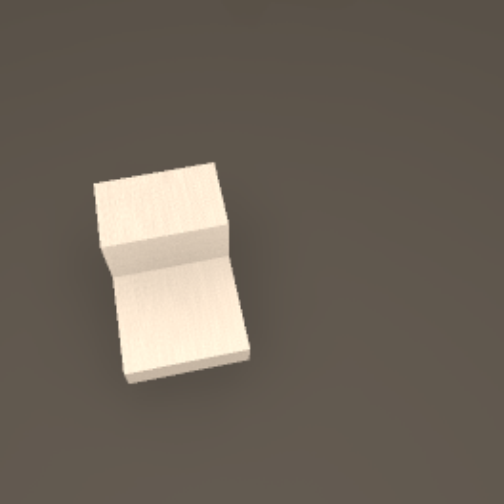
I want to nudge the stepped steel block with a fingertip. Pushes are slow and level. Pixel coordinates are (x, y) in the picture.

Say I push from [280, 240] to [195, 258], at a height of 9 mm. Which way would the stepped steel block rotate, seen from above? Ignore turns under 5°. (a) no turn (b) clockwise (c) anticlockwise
a
